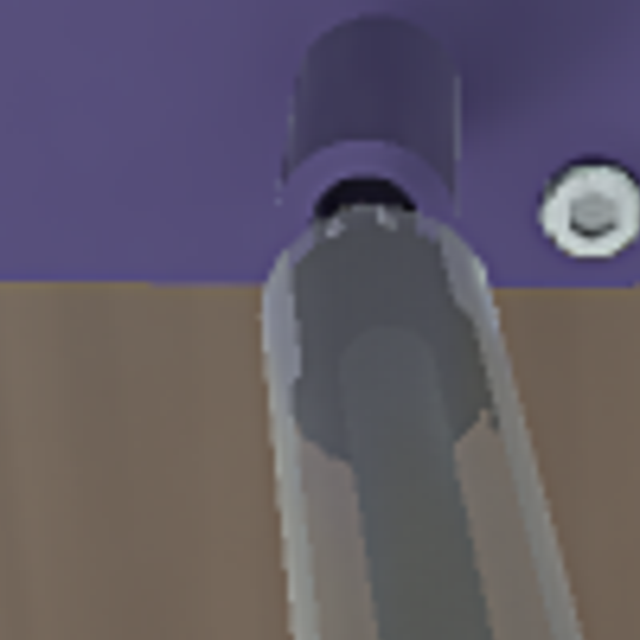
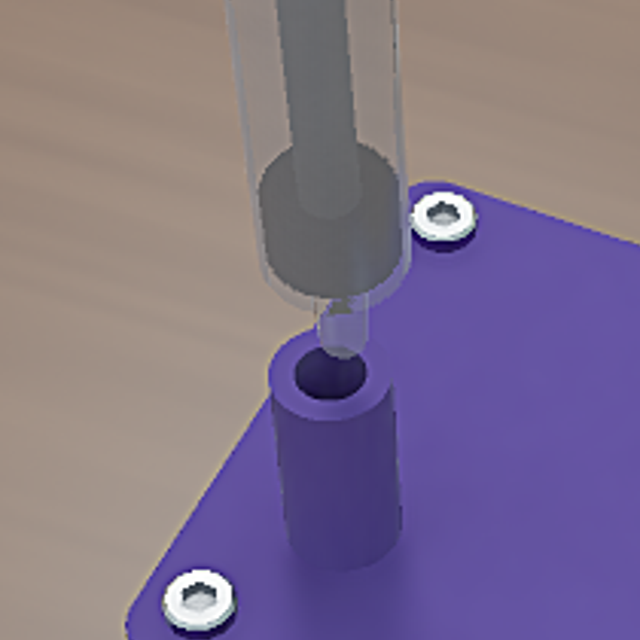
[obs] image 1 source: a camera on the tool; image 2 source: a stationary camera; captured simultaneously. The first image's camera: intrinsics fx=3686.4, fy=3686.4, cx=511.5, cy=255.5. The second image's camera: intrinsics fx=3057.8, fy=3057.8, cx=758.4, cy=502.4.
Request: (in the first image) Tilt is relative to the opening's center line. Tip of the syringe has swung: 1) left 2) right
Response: 1
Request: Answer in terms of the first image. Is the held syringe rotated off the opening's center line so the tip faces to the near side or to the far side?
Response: Far side
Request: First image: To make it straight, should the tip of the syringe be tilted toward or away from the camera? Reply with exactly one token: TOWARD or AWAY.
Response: TOWARD
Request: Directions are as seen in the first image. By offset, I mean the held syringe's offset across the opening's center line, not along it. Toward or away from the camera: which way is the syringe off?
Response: Toward the camera
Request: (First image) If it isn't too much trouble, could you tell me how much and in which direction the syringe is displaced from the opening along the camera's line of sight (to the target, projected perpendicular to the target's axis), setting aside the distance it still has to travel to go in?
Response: 1.4 mm toward the camera
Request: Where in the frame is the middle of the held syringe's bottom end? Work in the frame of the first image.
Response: (362, 235)
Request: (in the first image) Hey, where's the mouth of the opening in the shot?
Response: (365, 225)
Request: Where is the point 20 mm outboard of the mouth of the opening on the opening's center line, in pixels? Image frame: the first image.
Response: (350, 383)
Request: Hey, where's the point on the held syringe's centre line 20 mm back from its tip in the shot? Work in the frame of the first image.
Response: (388, 380)
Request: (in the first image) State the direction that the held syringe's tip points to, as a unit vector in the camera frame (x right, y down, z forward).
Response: [-0.10, -0.35, 0.93]
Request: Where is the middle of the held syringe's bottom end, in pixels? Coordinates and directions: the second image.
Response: (343, 338)
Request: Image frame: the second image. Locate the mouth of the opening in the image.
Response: (330, 373)
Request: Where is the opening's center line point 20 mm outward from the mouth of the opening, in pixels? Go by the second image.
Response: (315, 199)
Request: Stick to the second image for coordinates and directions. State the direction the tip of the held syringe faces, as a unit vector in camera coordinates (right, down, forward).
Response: [-0.06, 0.52, 0.85]
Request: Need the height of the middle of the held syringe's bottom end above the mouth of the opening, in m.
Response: 0.0049
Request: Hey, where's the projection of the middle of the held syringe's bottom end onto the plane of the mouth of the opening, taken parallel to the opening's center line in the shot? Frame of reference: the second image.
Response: (346, 379)
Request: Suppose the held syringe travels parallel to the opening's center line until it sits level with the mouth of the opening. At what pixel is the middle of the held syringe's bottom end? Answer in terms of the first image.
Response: (365, 200)
